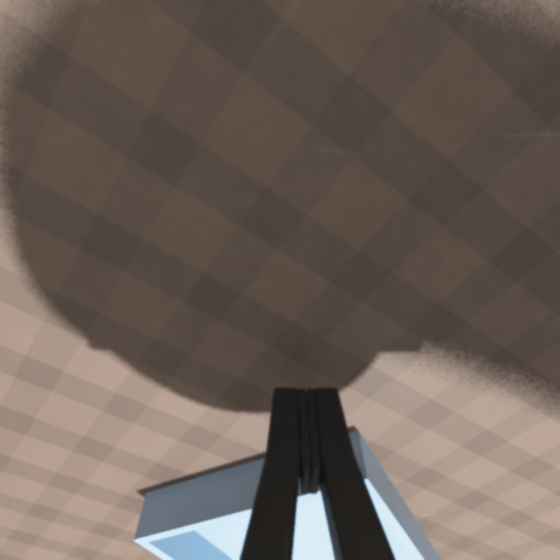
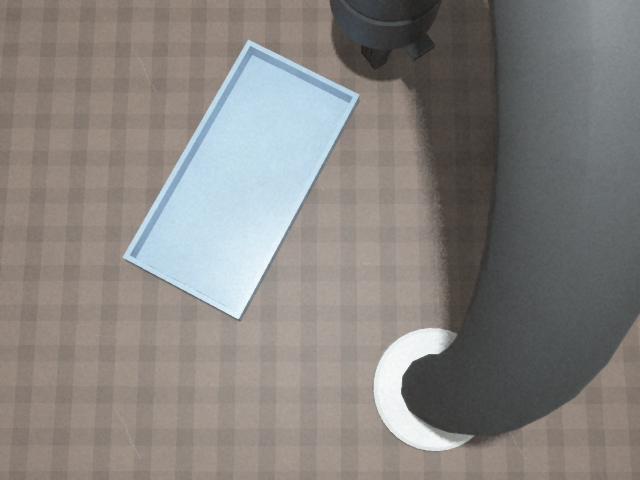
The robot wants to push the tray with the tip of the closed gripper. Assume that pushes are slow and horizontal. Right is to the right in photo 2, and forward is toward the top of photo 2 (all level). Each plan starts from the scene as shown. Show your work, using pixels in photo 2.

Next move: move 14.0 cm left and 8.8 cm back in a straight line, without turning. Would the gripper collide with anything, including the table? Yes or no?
Path of the gripper's tip: (373, 56) to (200, 160)
Height above the table: 1.1 cm to 1.1 cm
After 3.3 cm, a finger hits the tray at (341, 86).
Answer: Yes

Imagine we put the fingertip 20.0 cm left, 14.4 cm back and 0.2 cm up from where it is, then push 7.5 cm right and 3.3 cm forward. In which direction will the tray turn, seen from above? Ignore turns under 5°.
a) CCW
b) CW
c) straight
Center of mass: (245, 179)
Path: (120, 229) to (217, 188)
The line of the push goes through the center of mass.
The fingertip meets that side 51° from head-on, so it slides along it, and the force ends up right of the center of mass.
That turns it counterclockwise.
Answer: a

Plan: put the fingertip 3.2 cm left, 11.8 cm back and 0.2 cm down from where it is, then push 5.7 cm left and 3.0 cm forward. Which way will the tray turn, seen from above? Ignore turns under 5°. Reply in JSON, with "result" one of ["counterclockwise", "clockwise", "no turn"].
Center of mass: (245, 179)
Path: (335, 198) to (264, 161)
Looking along the push, its line passes 1.9 cm right of the center of mass.
Pushing on the right turns it counterclockwise.
Answer: {"result": "counterclockwise"}

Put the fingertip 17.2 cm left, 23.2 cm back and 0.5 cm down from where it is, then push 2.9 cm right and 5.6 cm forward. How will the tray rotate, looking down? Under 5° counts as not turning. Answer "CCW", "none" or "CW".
Center of mass: (245, 179)
Path: (154, 341) to (194, 269)
The line of the push goes through the center of mass.
That leaves almost no lever to turn it.
Answer: none
